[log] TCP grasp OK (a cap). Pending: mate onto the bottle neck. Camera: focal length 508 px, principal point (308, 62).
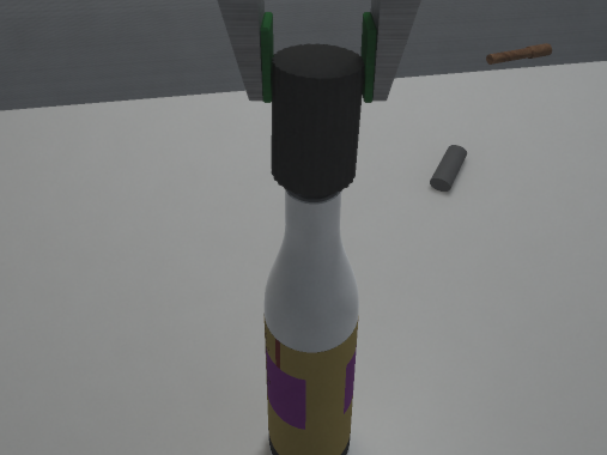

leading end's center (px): (313, 170)
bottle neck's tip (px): (313, 184)
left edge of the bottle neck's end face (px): (284, 183)
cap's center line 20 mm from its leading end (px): (316, 100)
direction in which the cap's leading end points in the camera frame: [-0.04, 0.92, 0.38]
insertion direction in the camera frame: [-0.01, 0.91, 0.41]
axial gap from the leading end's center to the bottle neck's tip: 4.3 mm
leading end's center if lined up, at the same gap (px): (313, 170)
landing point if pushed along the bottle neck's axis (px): (313, 183)
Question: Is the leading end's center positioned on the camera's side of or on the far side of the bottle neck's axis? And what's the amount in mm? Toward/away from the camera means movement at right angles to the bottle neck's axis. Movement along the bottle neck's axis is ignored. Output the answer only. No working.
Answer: 0.2 mm to the far side
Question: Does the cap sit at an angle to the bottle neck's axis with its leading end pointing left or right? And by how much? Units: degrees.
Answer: 1° left
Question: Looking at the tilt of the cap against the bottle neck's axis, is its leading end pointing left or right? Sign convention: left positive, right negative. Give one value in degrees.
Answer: +1
